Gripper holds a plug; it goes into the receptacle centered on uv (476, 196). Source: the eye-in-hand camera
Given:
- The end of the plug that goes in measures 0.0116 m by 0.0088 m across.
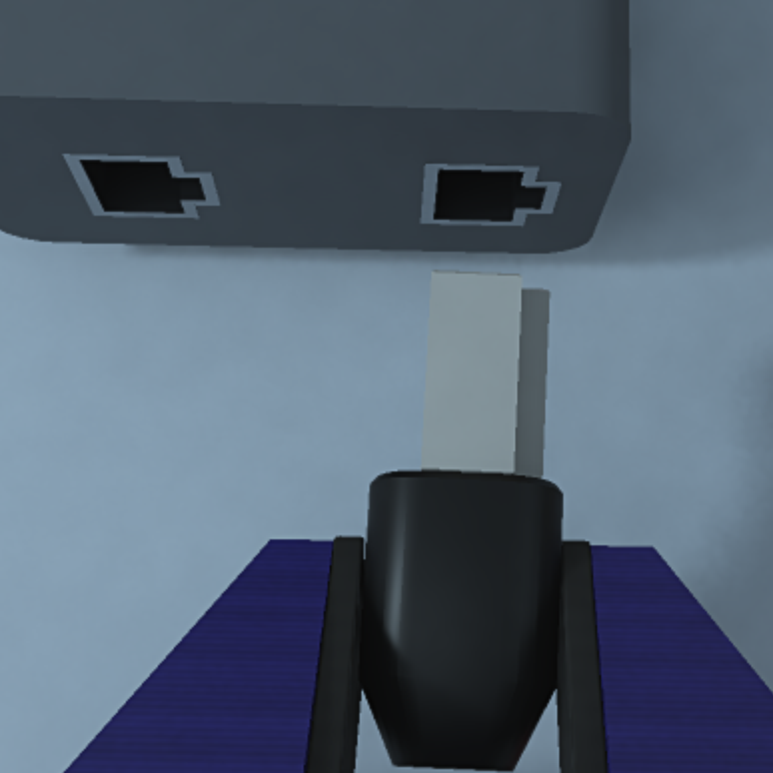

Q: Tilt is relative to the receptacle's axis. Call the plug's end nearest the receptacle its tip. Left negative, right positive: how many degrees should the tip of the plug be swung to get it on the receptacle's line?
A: -2°
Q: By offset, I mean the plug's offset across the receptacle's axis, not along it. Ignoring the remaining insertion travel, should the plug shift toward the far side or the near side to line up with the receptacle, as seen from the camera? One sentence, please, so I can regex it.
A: It should shift toward the far side.
